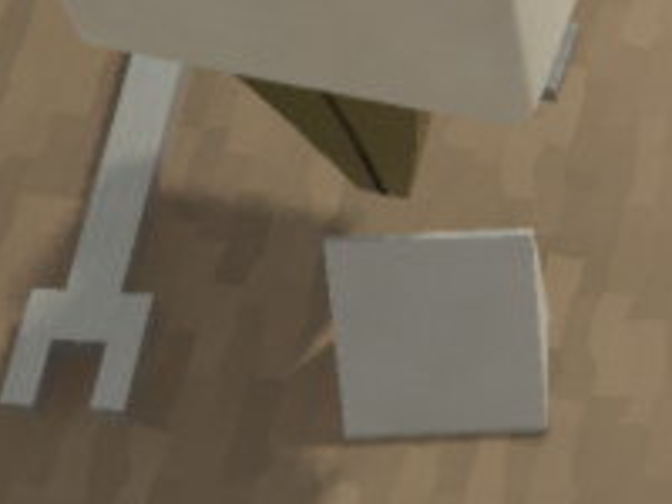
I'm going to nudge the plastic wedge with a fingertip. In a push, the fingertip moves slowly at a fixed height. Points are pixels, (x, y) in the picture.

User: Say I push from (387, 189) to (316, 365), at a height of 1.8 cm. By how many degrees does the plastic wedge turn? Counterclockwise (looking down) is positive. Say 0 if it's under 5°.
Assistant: 48
